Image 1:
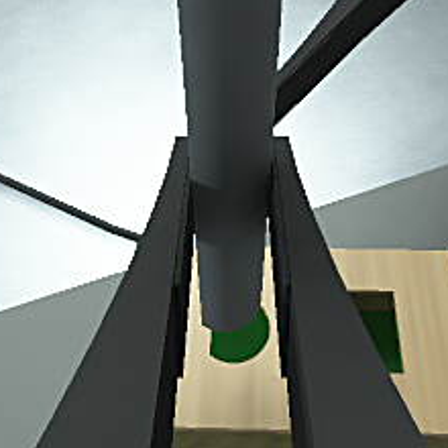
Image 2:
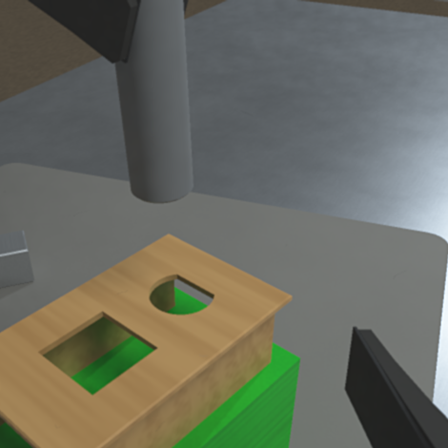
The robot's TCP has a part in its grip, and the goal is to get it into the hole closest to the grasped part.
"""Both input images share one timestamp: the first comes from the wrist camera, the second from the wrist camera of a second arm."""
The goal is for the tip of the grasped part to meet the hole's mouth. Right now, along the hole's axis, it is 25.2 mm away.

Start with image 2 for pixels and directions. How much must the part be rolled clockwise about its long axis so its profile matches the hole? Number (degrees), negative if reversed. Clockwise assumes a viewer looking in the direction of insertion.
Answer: 2

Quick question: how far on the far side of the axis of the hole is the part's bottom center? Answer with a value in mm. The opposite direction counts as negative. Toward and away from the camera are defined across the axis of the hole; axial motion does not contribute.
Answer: 5.0

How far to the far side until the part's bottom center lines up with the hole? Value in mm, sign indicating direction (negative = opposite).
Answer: -5.0

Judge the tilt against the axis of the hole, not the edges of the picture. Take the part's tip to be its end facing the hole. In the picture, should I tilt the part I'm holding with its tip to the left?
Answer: Yes

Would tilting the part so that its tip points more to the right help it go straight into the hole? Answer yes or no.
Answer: no

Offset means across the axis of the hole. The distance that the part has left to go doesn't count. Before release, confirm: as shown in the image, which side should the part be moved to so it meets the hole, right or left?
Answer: Right
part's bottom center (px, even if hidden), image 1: [224, 297]
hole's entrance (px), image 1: [233, 327]
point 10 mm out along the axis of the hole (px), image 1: [232, 305]
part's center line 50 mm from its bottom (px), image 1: [221, 126]
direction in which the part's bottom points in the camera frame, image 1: [0.00, 0.66, 0.75]
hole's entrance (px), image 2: [181, 293]
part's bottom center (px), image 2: [162, 189]
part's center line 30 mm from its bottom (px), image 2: [149, 47]
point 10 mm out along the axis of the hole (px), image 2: [180, 258]
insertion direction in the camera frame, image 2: [0.04, 0.78, 0.62]
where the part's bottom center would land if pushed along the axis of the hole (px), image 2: [167, 281]
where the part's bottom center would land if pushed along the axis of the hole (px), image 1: [227, 354]

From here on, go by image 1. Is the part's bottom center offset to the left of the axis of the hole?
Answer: yes

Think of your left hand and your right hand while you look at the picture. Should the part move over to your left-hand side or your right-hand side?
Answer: It should move over to the right-hand side.
